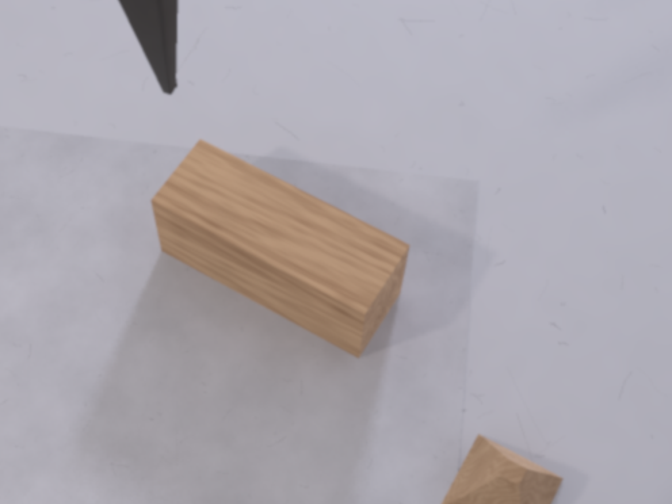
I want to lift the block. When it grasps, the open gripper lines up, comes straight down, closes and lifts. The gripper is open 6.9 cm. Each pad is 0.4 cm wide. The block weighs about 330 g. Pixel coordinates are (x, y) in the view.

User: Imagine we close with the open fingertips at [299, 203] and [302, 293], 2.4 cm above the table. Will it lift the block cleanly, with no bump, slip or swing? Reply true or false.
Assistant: false
